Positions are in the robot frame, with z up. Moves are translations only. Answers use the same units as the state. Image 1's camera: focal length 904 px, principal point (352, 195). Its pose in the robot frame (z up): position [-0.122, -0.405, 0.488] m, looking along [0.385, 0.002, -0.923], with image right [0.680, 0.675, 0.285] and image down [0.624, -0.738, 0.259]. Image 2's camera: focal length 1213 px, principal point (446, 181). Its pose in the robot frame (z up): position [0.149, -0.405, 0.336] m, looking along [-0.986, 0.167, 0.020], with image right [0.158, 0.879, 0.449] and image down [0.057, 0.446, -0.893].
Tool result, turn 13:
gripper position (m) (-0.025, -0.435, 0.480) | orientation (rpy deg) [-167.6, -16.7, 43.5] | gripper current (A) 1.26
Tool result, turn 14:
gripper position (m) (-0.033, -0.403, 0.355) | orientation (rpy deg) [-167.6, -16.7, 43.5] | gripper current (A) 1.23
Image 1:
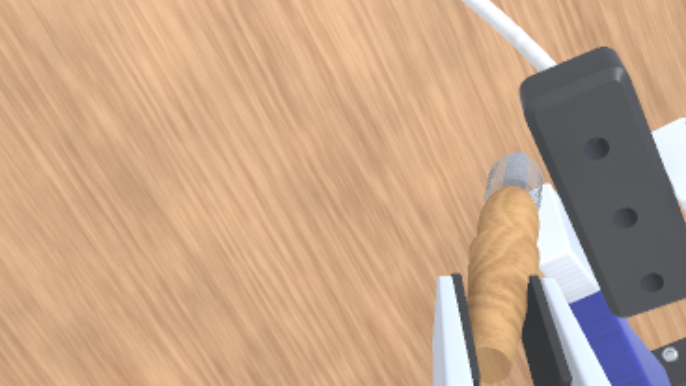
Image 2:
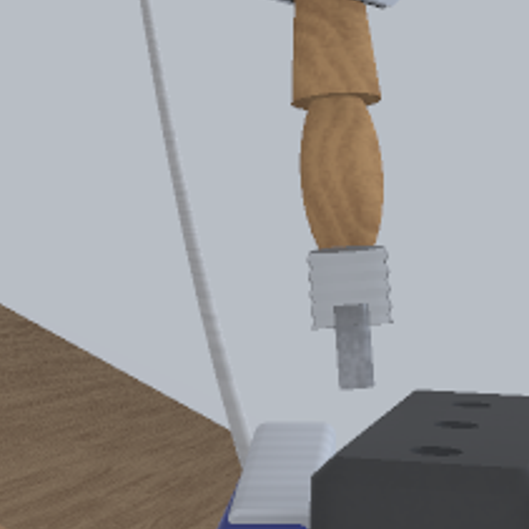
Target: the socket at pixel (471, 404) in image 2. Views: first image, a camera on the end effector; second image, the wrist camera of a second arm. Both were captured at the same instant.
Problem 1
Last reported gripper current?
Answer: 1.23 A
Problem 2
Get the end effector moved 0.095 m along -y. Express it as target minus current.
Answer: (0.000, -0.095, 0.000)
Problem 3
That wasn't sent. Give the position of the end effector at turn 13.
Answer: (-0.025, -0.435, 0.480)
